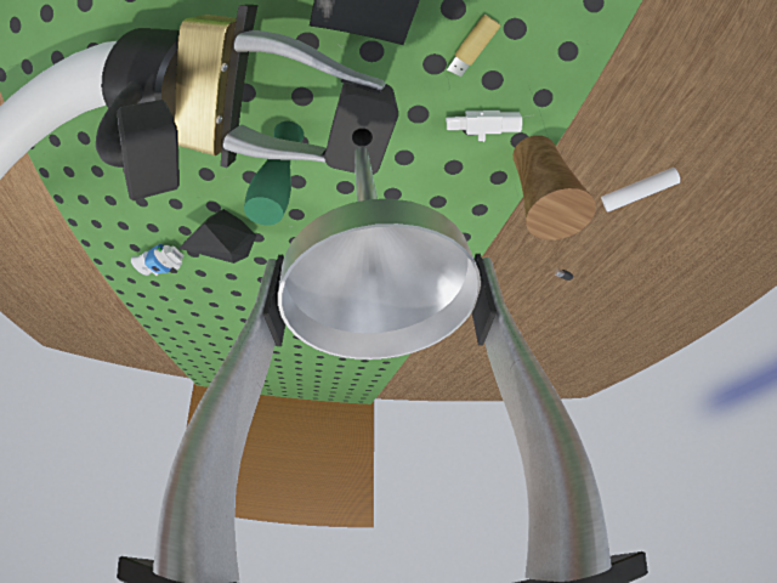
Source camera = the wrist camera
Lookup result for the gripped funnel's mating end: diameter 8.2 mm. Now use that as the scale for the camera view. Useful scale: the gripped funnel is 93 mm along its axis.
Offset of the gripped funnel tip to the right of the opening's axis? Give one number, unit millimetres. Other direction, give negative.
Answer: -0.3
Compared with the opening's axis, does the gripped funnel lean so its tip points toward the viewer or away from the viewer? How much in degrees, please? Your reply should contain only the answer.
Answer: Away, 0.7 degrees
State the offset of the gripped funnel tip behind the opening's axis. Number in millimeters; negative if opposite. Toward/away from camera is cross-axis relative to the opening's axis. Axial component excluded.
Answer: -2.3
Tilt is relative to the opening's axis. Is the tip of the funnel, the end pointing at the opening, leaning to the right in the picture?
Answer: No
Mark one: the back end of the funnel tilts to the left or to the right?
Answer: right
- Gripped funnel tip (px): [361, 152]
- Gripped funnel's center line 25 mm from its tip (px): [364, 178]
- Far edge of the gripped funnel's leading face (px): [361, 159]
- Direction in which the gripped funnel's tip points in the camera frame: [-0.11, -0.74, 0.67]
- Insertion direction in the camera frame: [-0.04, -0.75, 0.66]
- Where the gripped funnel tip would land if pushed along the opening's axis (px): [361, 133]
